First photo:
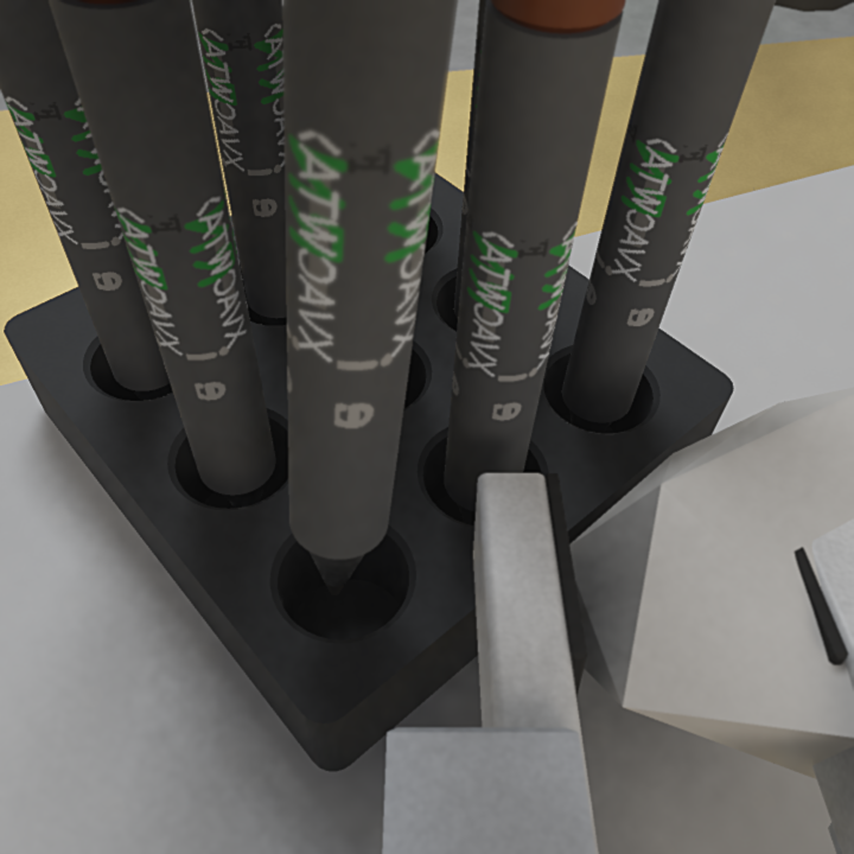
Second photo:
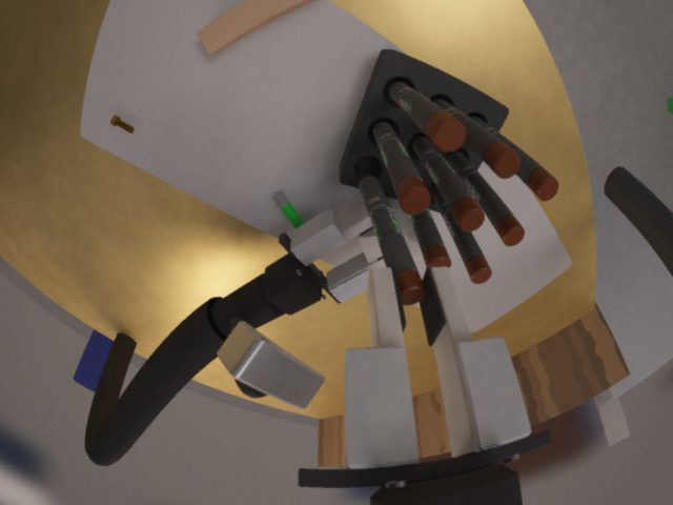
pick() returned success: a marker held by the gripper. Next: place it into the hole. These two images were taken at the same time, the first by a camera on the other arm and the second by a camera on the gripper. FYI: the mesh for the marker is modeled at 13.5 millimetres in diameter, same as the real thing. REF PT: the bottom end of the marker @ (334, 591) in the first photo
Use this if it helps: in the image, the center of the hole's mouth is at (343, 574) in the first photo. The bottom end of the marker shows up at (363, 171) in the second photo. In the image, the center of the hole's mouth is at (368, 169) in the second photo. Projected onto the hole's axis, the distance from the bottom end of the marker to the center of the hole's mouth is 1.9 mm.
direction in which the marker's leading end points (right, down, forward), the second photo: [-0.11, -0.69, 0.71]
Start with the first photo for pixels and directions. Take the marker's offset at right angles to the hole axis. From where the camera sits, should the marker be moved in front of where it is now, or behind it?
behind
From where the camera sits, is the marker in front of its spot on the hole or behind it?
in front
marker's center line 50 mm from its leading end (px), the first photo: (349, 347)
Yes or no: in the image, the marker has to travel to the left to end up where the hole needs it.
No
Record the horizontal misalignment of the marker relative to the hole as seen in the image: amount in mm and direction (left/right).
1.6 mm left
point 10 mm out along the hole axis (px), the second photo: (369, 175)
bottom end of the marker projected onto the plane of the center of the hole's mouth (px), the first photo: (335, 597)
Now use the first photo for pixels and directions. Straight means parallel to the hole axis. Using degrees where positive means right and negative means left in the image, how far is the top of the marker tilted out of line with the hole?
5°
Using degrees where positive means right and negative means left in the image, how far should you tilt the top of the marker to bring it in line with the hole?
-5°
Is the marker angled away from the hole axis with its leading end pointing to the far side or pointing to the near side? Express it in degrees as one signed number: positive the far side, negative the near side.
-4
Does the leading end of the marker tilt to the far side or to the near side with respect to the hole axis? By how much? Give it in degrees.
near side, 4°
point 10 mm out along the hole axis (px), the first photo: (340, 542)
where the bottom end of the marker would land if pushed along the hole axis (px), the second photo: (362, 170)
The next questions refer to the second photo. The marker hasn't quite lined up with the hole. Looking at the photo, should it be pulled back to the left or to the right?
It should be pulled back to the right.
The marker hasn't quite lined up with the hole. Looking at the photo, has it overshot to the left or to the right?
It has overshot to the left.
